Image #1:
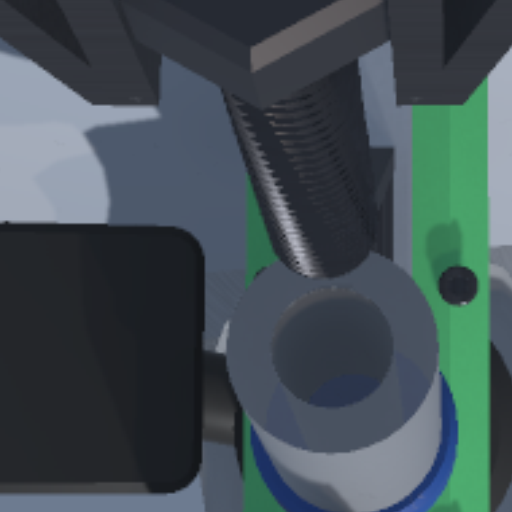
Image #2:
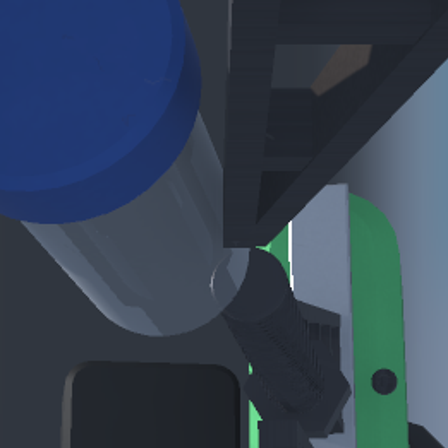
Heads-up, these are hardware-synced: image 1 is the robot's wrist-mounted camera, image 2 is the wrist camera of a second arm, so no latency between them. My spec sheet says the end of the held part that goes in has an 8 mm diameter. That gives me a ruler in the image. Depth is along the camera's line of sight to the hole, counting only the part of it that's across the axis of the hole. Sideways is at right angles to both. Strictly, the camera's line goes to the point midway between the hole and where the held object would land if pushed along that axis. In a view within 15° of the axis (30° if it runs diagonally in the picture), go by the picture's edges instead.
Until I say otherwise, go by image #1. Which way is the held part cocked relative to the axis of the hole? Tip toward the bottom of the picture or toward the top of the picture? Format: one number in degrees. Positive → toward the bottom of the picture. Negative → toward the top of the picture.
0
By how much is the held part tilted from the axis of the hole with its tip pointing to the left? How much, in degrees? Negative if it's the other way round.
0
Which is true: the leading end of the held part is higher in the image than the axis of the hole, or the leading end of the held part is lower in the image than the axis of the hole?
Higher
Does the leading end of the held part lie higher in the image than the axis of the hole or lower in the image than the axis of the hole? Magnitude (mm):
6.5 mm higher
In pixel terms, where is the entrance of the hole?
(332,347)
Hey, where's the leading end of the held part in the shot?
(324,227)
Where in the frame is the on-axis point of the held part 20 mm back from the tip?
(305,145)
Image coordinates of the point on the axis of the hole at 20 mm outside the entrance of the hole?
(315,286)
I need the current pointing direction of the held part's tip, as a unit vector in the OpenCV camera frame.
[0.02, 0.29, 0.96]
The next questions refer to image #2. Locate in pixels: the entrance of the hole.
(164,253)
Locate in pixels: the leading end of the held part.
(248,282)
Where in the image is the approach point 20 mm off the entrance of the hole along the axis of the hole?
(199,309)
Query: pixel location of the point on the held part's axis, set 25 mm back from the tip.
(275,342)
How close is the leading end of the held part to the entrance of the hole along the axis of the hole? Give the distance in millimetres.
10.3 mm
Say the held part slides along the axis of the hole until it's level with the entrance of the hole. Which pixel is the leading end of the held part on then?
(233,251)
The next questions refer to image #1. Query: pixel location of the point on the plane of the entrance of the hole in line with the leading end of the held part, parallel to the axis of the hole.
(331,262)
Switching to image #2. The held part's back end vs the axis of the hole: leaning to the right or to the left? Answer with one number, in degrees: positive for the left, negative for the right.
0
